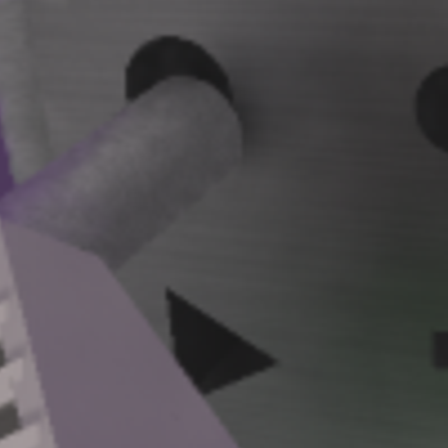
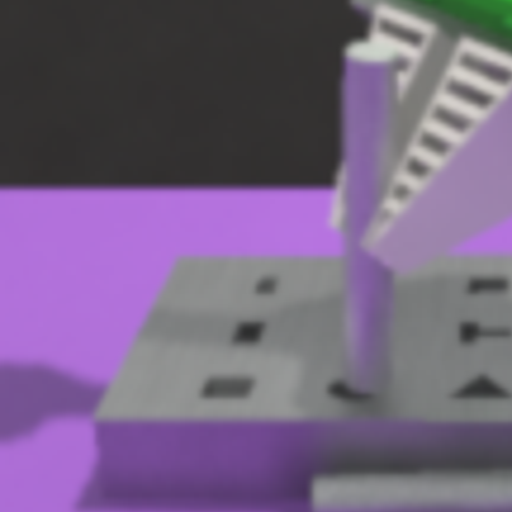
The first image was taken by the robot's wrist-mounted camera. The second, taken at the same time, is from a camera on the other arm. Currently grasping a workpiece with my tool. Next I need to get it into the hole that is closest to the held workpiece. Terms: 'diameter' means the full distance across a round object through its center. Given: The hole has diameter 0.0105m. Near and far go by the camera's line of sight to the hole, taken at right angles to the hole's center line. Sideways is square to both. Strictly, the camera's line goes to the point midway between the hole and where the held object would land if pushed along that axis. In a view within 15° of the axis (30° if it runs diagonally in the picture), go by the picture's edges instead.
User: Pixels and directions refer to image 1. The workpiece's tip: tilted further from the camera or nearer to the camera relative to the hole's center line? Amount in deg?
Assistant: 6.0° nearer

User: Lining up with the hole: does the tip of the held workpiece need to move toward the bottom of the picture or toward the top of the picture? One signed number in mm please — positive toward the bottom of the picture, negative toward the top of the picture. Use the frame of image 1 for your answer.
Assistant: -3.1
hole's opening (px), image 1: (178,94)
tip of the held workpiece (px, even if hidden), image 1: (195,127)
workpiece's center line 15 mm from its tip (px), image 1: (98,204)
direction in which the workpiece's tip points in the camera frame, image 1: [0.61, -0.42, 0.67]
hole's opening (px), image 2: (353,388)
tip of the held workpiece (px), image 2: (367,382)
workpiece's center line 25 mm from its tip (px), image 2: (369,270)
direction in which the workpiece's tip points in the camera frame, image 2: [-0.03, 0.88, 0.47]
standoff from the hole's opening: 0.6 mm
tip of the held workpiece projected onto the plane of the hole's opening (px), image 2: (367,385)
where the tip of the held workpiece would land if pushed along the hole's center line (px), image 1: (198,124)
